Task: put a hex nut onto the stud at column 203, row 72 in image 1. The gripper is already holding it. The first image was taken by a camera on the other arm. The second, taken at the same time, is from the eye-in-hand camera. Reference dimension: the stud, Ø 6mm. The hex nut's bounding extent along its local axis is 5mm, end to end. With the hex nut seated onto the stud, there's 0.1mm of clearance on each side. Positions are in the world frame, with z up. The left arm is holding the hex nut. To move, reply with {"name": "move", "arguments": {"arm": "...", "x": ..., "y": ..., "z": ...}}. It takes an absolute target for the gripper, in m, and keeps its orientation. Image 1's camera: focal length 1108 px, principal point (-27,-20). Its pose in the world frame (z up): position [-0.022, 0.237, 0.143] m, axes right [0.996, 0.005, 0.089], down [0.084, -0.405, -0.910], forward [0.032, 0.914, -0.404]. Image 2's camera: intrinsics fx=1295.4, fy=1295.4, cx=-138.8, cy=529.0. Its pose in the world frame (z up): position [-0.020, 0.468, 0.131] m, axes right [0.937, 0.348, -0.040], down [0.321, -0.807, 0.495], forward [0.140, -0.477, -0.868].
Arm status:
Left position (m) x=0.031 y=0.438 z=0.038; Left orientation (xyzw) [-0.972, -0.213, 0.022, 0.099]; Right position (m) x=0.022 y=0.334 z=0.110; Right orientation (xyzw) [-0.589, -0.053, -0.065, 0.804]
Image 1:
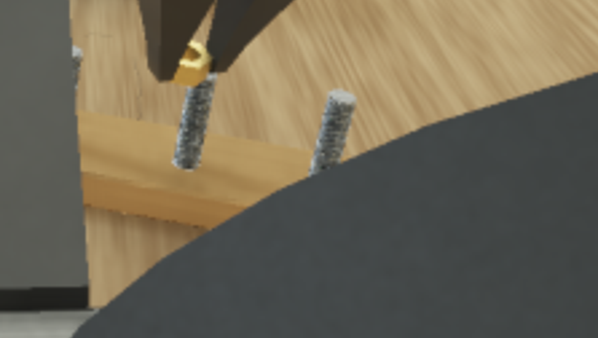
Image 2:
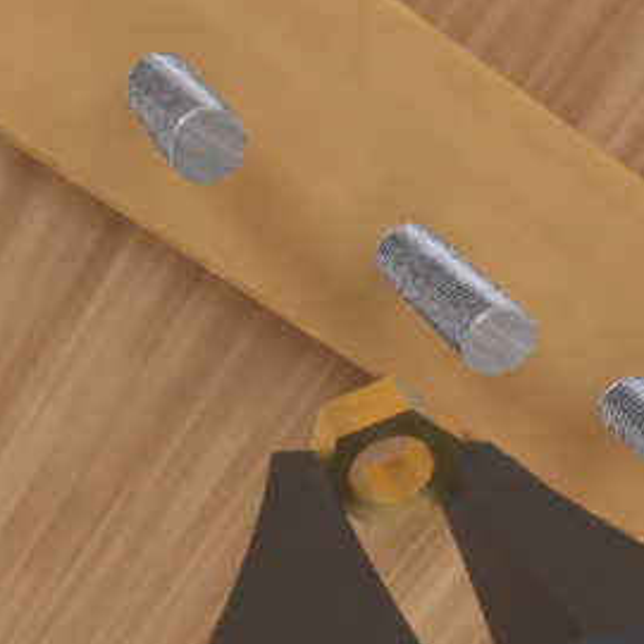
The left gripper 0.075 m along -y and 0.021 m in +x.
{"name": "move", "arguments": {"arm": "left", "x": 0.052, "y": 0.363, "z": 0.038}}
